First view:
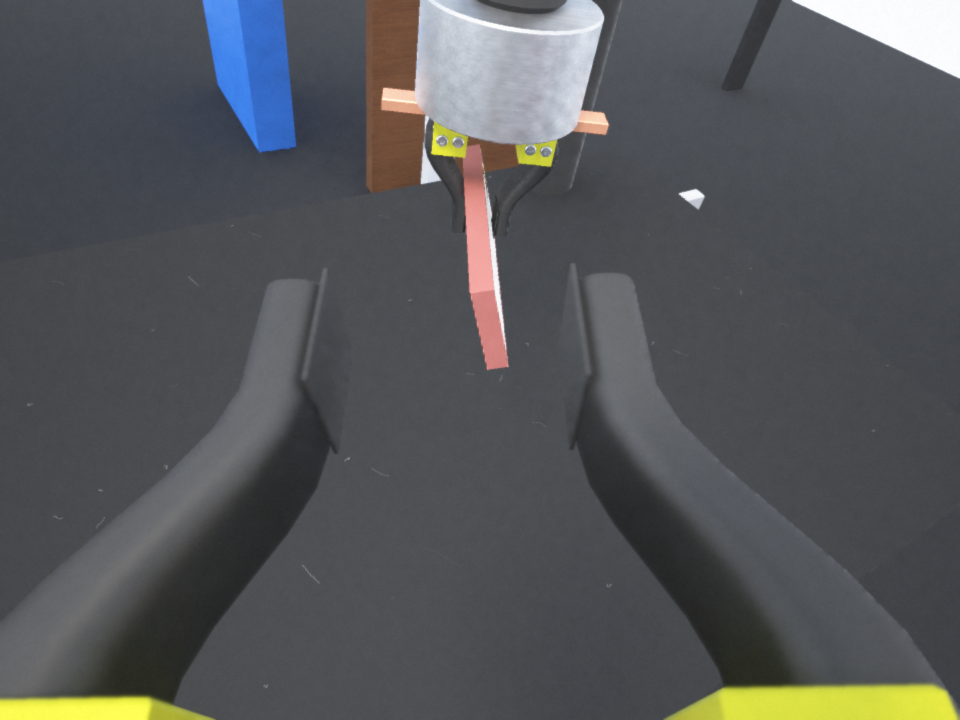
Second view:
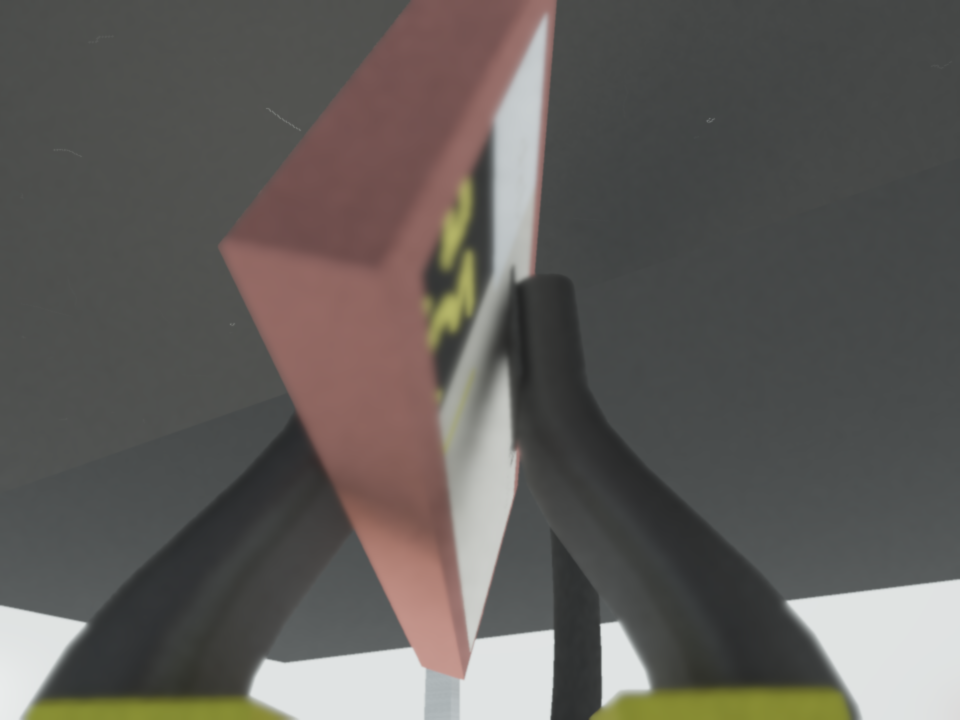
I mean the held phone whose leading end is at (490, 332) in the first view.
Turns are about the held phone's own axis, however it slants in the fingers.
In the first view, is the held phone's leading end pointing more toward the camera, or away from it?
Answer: Toward

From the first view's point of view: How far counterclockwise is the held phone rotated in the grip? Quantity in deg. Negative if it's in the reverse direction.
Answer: 17

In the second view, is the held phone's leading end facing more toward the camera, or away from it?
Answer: Away

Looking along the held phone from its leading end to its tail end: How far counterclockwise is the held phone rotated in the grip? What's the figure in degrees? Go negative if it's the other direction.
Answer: 17

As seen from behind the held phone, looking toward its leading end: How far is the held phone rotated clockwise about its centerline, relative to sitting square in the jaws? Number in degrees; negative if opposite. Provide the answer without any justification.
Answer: 17
